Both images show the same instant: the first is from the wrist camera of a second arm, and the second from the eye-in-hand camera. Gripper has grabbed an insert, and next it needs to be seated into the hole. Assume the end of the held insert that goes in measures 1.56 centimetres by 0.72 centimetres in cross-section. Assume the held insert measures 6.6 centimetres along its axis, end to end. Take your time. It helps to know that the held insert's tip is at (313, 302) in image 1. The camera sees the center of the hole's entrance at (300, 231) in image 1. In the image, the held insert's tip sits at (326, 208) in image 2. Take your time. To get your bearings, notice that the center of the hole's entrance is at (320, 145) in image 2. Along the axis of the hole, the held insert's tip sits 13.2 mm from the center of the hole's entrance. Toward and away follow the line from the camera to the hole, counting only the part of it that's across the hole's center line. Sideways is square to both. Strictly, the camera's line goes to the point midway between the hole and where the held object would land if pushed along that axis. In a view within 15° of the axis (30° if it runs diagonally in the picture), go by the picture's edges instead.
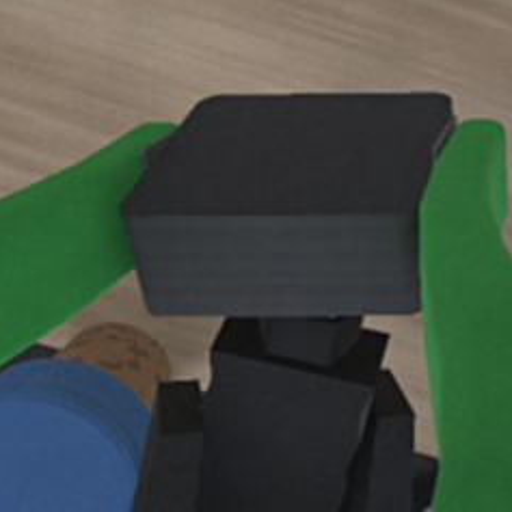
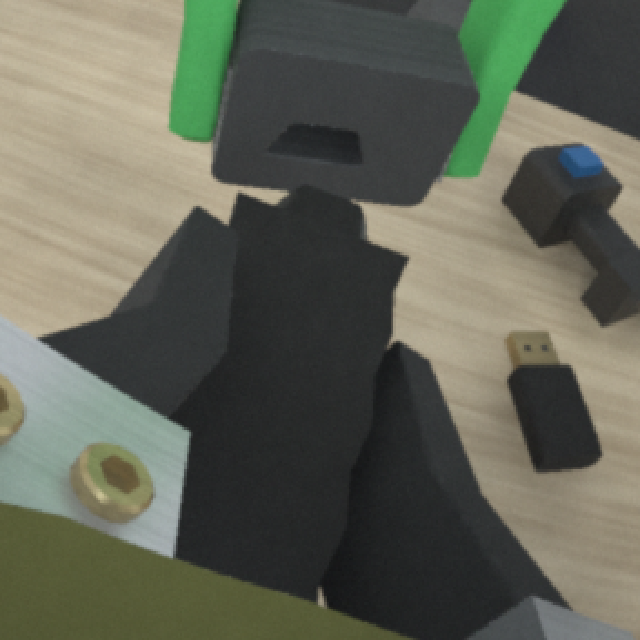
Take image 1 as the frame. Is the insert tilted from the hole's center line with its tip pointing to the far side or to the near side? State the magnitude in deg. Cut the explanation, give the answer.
Near side, 8°

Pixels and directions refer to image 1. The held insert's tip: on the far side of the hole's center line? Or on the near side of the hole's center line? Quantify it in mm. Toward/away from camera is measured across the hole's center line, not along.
0.0 mm
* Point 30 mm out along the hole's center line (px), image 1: (328, 385)
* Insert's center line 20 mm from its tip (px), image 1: (290, 395)
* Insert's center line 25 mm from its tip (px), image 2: (280, 345)
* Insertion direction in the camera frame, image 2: [-0.03, -0.72, 0.69]
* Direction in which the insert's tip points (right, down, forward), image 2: [0.28, -0.65, 0.71]
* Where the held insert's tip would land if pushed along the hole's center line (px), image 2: (320, 145)
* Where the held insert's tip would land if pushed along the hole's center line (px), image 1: (300, 231)
